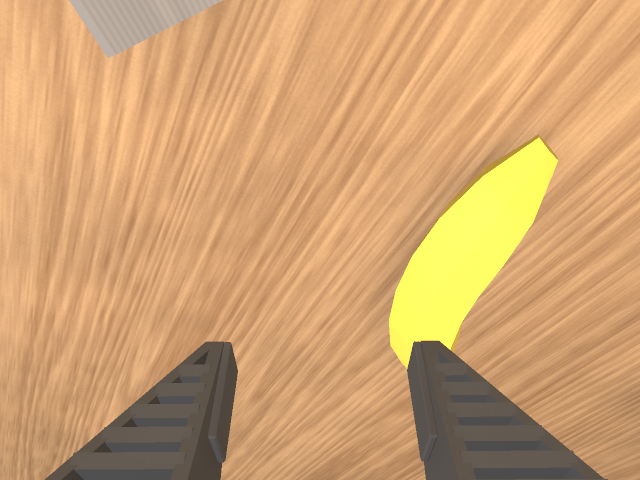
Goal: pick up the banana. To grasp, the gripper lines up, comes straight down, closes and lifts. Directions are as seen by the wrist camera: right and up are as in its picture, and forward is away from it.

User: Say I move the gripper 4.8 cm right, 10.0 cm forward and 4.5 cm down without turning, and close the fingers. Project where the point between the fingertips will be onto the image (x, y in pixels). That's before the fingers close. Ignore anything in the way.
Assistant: [417, 396]

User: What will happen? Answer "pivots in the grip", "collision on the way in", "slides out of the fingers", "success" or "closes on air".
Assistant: closes on air

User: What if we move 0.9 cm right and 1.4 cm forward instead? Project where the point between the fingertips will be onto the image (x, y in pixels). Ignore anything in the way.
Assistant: [349, 344]
